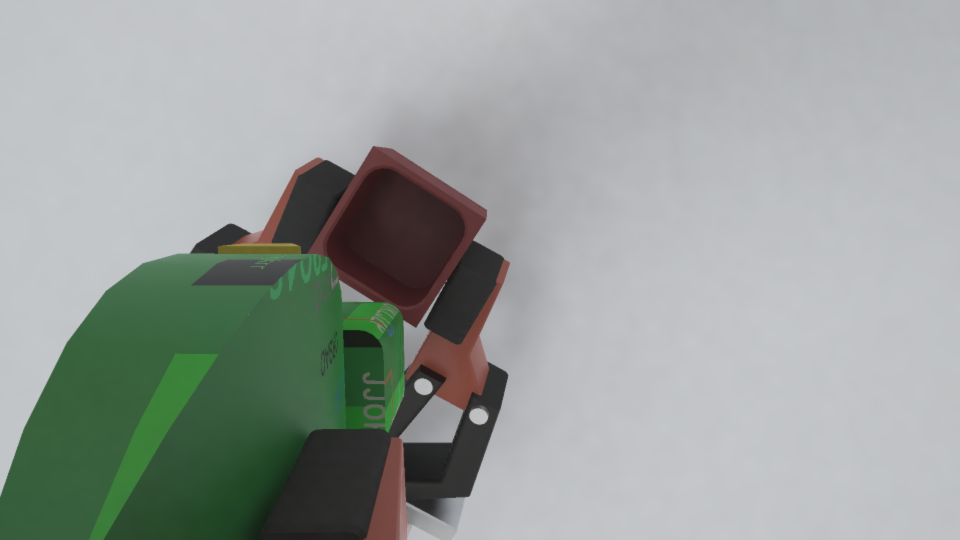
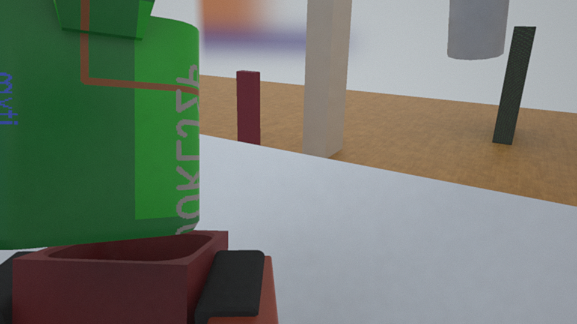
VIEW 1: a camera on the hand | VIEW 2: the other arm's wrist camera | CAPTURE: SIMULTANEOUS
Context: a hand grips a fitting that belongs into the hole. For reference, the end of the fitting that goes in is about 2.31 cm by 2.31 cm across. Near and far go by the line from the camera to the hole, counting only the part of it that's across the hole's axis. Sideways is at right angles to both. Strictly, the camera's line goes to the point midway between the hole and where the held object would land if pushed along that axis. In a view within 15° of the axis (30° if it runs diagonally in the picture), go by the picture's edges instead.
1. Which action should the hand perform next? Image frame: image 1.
Roll the fitting 33° clockwise, as seen from its tail end. Move the fitting 9 mm right and 24 mm up in the image. Then push it straight in.
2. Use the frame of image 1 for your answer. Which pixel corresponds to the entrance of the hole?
(394, 238)
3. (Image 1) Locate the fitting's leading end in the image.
(351, 353)
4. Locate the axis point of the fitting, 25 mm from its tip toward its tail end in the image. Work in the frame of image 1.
(319, 393)
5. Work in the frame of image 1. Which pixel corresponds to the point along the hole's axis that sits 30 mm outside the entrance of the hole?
(370, 258)
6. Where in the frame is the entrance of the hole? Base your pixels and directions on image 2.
(139, 242)
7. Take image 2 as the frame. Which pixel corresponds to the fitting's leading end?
(97, 226)
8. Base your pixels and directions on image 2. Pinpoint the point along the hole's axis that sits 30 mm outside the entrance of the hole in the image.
(140, 89)
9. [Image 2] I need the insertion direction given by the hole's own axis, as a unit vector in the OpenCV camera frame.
[-0.01, 1.00, 0.00]
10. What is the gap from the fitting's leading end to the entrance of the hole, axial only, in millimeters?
8
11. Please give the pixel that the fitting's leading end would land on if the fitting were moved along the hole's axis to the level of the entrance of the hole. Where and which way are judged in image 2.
(96, 283)
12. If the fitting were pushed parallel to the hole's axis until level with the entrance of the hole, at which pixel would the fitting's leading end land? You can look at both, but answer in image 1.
(358, 344)
